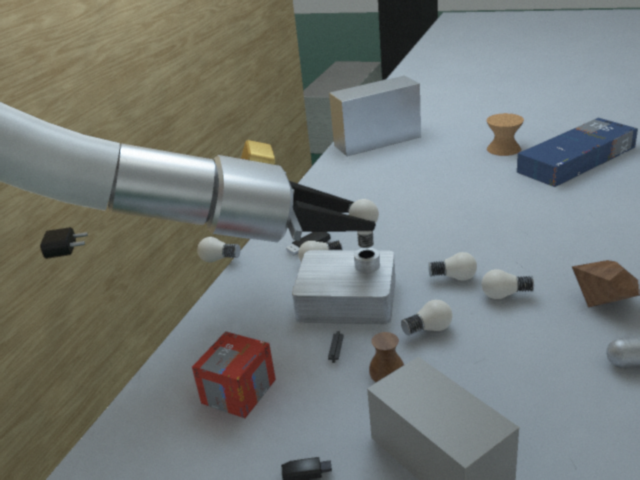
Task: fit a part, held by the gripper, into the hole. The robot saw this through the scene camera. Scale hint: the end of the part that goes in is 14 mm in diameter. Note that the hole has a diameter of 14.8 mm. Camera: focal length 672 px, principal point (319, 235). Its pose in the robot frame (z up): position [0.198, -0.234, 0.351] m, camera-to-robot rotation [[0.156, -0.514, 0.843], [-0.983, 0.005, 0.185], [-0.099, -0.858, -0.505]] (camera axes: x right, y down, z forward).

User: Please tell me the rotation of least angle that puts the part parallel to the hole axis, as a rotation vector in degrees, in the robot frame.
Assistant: [0, 0, 0]
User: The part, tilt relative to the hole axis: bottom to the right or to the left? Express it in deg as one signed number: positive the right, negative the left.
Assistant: 0
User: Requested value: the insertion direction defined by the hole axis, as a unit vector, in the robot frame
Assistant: [0.00, 0.00, -1.00]
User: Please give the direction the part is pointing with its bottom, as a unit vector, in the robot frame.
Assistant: [-0.01, 0.00, -1.00]
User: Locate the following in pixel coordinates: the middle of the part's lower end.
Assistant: (366, 244)
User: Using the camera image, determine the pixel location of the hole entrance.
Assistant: (366, 254)
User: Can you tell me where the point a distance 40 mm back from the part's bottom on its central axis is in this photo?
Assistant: (363, 203)
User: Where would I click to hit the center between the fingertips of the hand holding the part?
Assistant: (369, 217)
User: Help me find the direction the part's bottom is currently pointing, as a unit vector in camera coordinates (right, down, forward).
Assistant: [0.10, 0.86, 0.50]
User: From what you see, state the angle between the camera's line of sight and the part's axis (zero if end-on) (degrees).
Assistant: 59 degrees
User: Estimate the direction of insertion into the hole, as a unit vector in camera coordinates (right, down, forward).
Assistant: [0.10, 0.86, 0.50]
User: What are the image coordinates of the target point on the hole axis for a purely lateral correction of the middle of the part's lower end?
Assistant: (365, 244)
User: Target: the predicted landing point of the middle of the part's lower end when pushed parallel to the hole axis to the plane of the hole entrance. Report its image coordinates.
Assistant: (366, 254)
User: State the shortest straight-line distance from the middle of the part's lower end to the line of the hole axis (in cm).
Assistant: 0.03 cm
